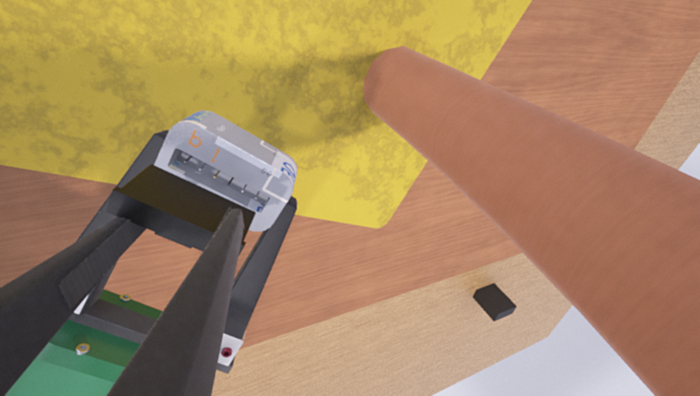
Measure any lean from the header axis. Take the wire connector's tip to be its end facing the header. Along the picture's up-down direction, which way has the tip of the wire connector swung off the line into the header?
Upward
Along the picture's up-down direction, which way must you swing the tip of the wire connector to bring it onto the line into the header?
Downward
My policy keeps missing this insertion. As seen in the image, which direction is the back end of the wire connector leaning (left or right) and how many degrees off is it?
Left, 2.4 degrees
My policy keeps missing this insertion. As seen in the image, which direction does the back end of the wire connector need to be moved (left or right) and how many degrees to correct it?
Right, 2.4 degrees
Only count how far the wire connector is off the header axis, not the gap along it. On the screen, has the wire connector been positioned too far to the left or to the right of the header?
It has been positioned too far to the left.
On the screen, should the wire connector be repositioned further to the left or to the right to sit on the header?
It should be repositioned further to the right.
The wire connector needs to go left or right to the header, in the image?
Right
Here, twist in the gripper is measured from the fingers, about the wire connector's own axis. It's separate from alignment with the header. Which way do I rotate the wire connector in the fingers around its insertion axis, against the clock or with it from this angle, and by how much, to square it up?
Against the clock, 30.6°
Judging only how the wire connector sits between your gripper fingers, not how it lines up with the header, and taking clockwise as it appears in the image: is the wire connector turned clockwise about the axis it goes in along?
Yes
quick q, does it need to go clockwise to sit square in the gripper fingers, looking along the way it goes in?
no
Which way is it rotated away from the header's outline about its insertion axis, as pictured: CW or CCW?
CCW
